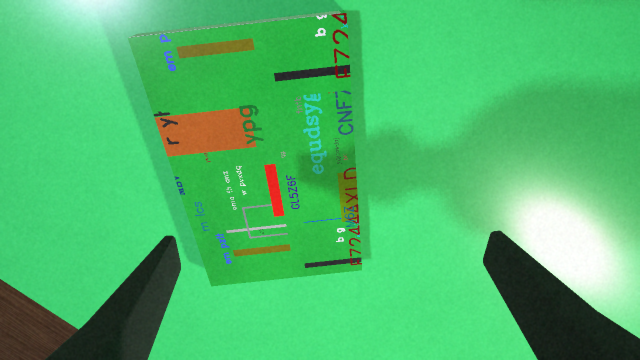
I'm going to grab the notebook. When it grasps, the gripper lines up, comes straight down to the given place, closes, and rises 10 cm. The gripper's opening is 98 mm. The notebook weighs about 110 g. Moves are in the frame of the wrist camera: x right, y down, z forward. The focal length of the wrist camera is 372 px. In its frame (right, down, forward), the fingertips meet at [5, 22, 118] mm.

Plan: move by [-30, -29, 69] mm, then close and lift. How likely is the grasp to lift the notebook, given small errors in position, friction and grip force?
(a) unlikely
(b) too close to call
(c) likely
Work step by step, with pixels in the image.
Open fingertips: [170, 167] and [366, 165]
Their height above the table: 2 mm
Way in: clear.
The fingers overlap it by 9 mm from their tips.
Width at the pads: 88 mm
Once gripped, the pads press on it about 5° from head-on.
Weight: about 110 g
Center of mass: [267, 169], 1 mm horizontally from the middle of where it's gripped
The pads can hold that.
Answer: c

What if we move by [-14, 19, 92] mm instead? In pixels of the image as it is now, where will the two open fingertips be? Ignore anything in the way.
[216, 253] and [390, 250]

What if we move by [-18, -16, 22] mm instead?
[153, 197] and [414, 194]

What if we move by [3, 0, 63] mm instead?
[234, 226] and [434, 223]

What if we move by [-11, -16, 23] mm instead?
[172, 197] and [430, 194]
